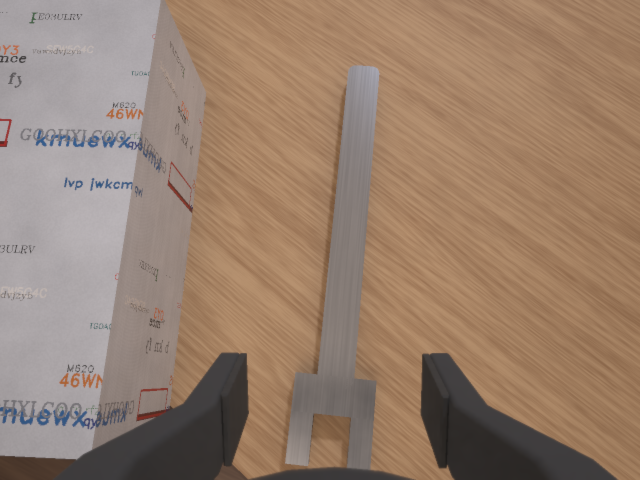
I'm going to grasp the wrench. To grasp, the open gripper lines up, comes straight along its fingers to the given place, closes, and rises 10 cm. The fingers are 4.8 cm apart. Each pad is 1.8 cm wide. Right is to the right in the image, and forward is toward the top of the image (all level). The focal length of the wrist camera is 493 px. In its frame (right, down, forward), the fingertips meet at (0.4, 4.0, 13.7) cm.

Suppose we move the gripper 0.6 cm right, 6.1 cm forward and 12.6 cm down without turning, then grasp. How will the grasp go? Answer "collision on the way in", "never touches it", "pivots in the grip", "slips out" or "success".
success

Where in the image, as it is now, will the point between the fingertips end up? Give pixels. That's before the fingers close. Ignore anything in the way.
(344, 266)

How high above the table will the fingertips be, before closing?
1.1 cm

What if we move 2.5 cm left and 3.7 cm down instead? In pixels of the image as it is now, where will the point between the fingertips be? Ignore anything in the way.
(263, 382)

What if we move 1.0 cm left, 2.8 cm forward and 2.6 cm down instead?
(305, 296)

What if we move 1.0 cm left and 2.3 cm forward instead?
(300, 301)

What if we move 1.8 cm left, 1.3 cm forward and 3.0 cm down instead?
(282, 343)
